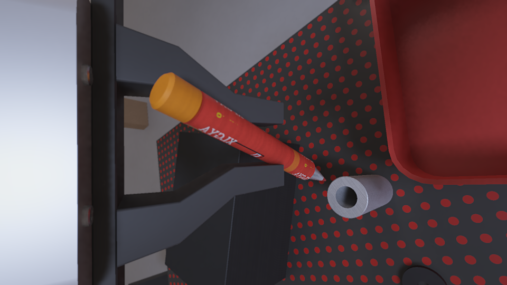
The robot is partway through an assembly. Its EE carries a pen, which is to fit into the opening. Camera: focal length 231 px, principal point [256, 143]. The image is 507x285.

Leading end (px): [325, 180]
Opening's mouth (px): [346, 197]
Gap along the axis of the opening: 8 mm
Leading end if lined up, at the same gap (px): [340, 198]
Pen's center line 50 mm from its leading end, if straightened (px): [273, 184]
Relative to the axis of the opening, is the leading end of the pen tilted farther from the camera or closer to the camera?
Farther
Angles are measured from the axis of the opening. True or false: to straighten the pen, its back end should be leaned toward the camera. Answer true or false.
false
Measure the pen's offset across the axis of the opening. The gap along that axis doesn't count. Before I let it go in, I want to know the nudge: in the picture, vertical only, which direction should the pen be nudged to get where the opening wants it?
Down
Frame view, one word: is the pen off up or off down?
up
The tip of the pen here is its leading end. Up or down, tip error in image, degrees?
Down 14°
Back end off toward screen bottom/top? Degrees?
Toward screen top, 14°
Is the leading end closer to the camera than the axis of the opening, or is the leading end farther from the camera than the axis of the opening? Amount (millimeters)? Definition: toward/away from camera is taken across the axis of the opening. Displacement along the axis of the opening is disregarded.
Farther, 7 mm
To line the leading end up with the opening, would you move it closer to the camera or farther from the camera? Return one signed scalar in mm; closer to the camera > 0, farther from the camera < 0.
7
